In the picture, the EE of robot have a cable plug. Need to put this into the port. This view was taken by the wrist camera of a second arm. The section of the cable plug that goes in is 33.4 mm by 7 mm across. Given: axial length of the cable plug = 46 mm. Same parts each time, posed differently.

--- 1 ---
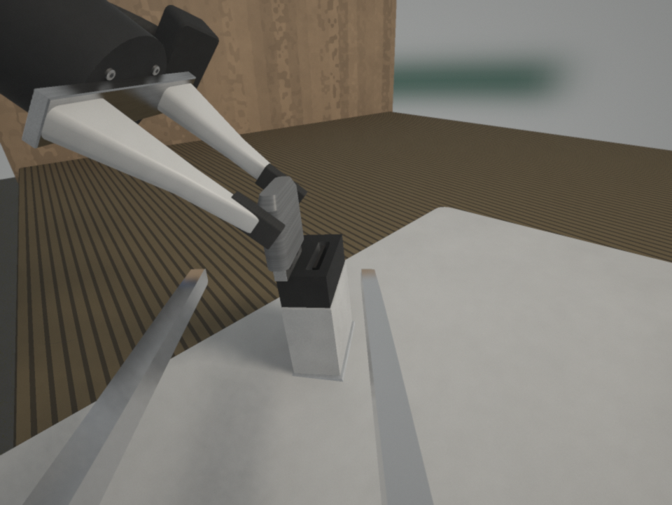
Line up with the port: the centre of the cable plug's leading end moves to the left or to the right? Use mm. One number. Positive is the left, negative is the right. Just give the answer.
-17.5
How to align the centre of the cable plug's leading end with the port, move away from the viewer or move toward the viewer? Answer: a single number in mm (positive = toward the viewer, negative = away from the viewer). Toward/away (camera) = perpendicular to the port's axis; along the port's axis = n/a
-7.3
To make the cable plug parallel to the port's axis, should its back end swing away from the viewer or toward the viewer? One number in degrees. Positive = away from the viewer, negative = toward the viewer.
1
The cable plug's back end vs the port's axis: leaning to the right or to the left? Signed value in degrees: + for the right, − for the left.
1
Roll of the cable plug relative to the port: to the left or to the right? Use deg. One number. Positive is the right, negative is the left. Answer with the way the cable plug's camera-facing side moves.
1
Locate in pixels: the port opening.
(318, 254)

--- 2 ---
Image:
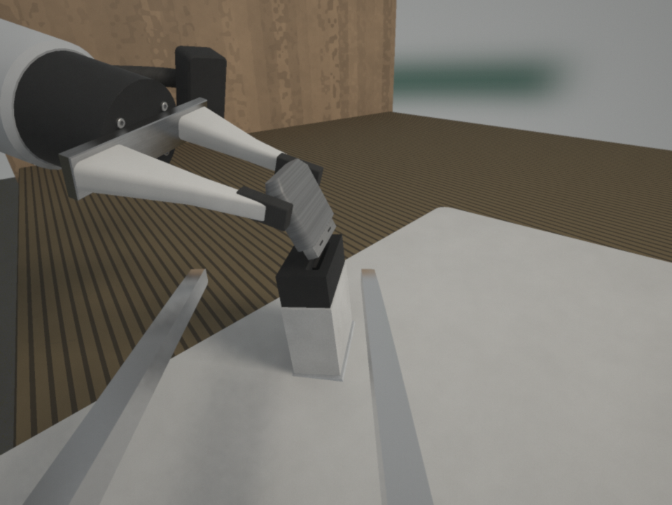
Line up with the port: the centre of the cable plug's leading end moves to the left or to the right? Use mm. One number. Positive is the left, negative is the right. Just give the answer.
3.4
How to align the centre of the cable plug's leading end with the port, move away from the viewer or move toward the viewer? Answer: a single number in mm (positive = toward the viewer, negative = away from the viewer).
-0.7
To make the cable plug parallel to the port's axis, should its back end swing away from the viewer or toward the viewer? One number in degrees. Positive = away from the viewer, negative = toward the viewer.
-3
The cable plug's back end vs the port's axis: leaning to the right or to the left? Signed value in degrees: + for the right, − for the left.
-20
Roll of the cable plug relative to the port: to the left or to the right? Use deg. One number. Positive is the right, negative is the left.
-8
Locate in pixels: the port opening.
(318, 254)

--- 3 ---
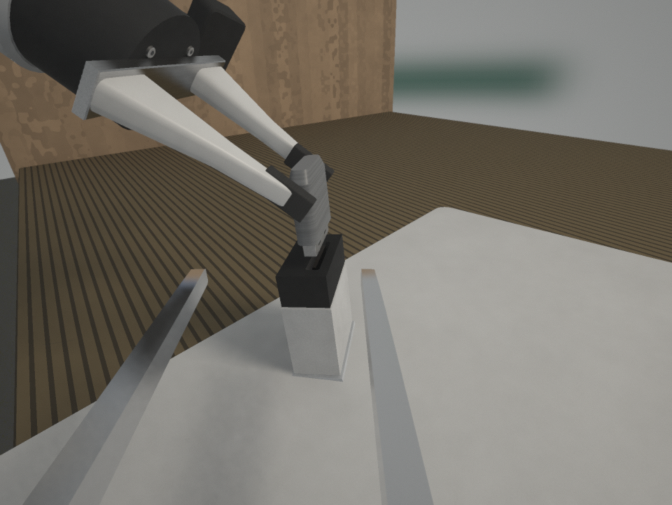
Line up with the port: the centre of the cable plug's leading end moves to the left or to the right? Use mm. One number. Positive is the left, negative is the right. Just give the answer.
0.0
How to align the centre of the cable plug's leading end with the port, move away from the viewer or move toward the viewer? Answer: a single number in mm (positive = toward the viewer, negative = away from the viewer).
0.0
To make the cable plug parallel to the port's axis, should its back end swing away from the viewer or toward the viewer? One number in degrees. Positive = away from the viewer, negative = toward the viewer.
0
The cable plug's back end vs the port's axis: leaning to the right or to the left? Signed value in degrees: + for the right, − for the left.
0
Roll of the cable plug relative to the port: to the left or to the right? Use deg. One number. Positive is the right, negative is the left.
0
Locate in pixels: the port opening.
(318, 254)

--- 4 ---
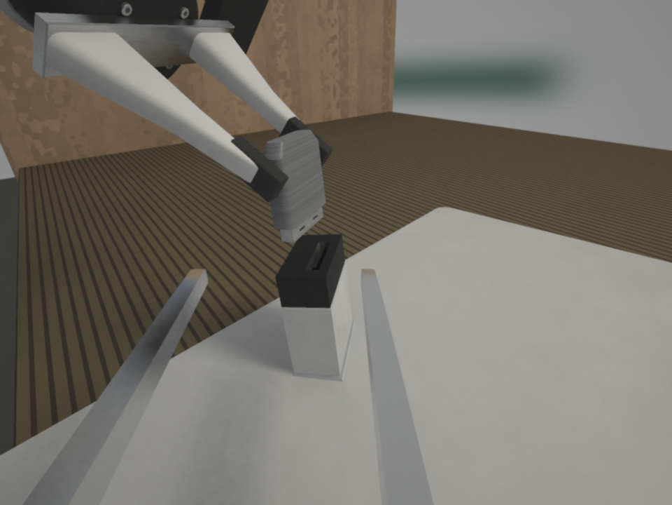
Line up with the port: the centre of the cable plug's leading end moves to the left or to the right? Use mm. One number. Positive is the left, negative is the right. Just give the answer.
-6.0
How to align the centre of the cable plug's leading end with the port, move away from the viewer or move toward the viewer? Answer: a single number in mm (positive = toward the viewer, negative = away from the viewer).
-15.6
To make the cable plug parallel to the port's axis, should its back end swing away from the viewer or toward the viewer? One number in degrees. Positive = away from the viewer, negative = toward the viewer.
-1
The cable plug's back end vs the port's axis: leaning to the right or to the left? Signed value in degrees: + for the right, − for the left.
0
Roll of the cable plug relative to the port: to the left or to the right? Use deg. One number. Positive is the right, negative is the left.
-13
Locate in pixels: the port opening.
(318, 254)

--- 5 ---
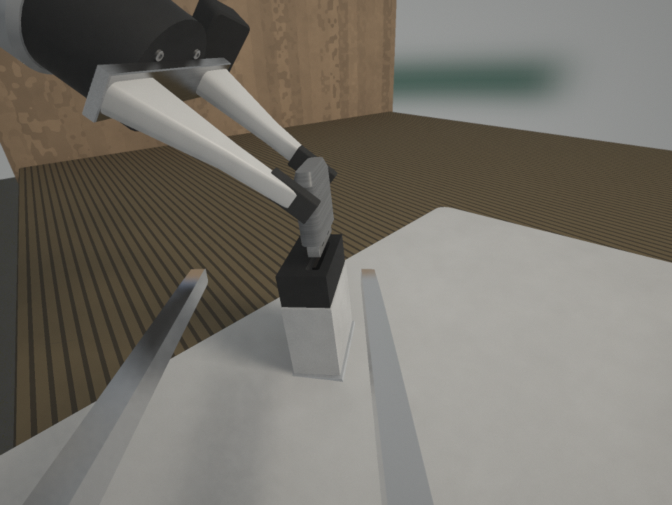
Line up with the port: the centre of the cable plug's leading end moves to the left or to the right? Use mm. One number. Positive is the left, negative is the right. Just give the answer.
1.8
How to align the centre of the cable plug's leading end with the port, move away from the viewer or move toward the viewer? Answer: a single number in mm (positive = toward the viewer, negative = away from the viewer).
2.5
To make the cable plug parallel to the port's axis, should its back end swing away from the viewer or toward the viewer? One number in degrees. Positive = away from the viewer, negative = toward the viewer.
0
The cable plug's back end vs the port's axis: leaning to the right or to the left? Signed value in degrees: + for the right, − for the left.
0
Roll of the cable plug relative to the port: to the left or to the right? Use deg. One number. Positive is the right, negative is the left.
0
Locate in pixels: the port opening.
(318, 254)

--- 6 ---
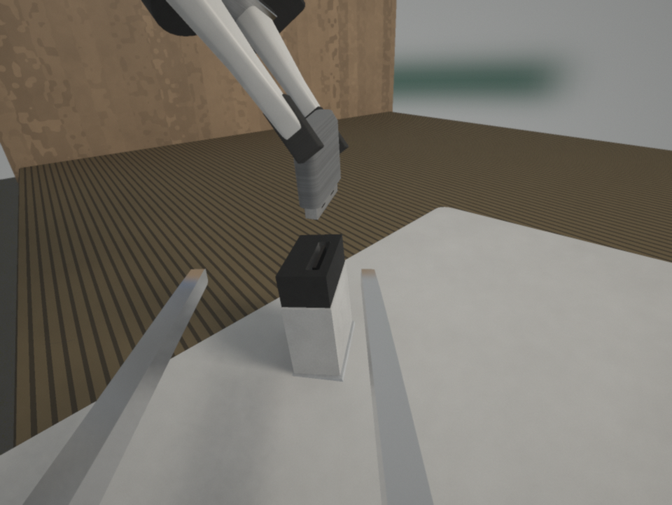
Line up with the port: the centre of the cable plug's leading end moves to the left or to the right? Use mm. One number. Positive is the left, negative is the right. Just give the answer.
5.8
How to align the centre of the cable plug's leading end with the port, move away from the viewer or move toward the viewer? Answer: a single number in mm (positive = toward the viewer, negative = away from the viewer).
2.3
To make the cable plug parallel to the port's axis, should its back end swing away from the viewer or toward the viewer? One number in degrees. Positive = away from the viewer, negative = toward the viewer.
9
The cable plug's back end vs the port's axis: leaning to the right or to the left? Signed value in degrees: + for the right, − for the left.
2
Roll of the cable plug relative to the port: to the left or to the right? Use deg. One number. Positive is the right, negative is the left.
-9
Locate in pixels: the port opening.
(318, 254)

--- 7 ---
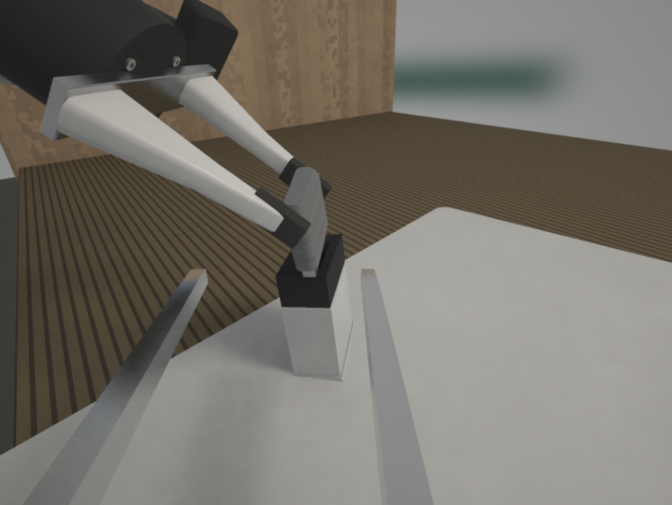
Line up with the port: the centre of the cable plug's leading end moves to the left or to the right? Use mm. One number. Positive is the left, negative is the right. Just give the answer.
-2.0
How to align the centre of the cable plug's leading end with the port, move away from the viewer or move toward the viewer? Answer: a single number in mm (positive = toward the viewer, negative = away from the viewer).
-8.7
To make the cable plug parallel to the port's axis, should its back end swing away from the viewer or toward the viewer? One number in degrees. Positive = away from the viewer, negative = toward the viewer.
17
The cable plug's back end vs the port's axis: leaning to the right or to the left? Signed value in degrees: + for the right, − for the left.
-3
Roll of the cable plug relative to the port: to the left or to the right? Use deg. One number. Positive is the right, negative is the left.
0
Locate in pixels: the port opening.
(318, 254)

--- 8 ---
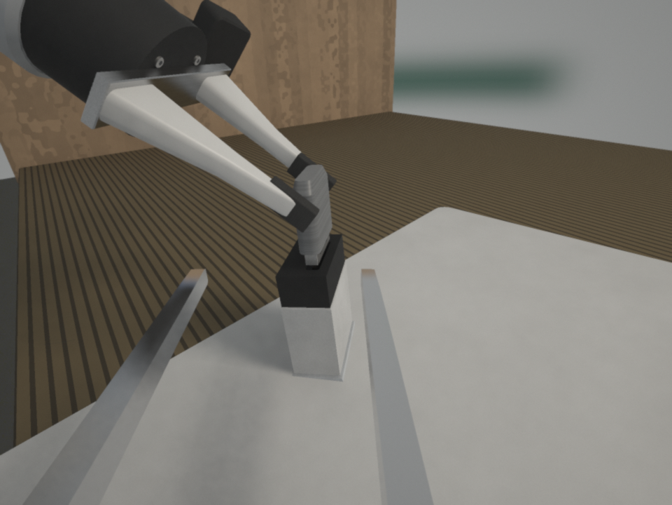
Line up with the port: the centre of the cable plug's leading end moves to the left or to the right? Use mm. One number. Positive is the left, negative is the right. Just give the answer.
0.0
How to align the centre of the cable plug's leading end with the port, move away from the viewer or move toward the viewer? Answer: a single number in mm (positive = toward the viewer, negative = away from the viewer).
0.0
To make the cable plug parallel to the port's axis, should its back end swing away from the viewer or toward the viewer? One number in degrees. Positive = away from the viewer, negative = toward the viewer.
0
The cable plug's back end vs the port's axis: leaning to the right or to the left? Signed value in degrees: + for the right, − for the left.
1
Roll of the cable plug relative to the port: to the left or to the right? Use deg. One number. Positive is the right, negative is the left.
0
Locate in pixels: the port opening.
(318, 254)
